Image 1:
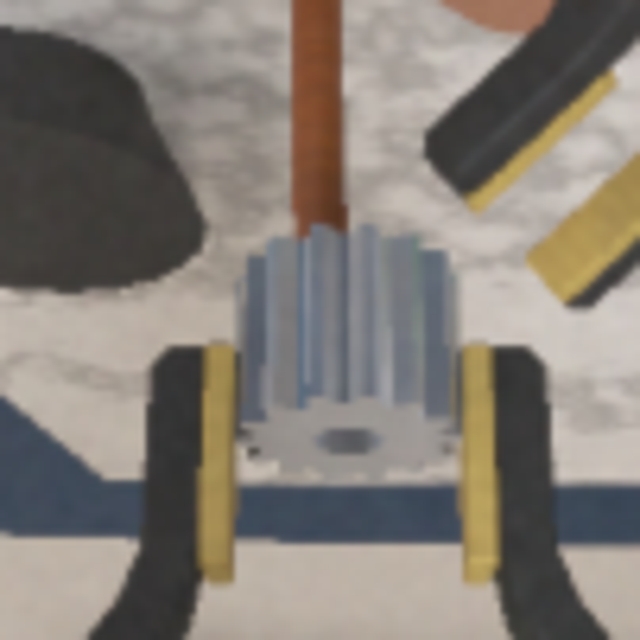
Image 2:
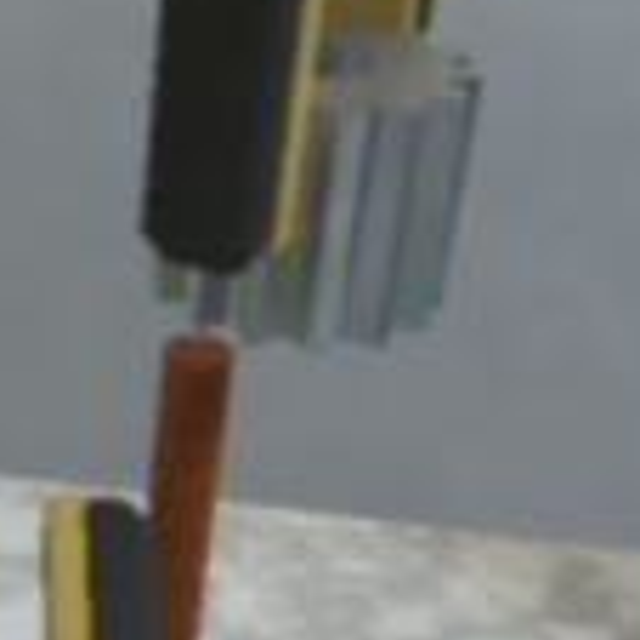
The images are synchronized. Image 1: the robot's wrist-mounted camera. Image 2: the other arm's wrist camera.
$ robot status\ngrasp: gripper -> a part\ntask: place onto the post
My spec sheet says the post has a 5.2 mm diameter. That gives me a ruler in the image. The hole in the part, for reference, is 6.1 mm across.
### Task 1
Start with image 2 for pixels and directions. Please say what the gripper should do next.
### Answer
Move the part 6 mm left and 4 mm to the far side. Then guide it straight on.
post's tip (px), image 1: [320, 238]
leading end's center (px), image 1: [348, 277]
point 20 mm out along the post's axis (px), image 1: [324, 435]
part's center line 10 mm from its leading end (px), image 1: [348, 382]
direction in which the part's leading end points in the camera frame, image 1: [0.00, -0.92, 0.40]
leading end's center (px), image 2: [292, 286]
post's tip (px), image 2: [198, 350]
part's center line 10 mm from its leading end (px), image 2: [312, 143]
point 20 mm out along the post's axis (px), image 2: [229, 81]
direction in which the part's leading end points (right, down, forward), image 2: [-0.01, 0.83, 0.56]
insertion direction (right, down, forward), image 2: [-0.01, 0.81, 0.58]
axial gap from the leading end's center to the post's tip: 8 mm
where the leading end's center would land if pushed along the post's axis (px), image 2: [277, 390]
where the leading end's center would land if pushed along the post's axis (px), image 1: [346, 199]

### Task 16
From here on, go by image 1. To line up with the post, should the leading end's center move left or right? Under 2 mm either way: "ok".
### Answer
left
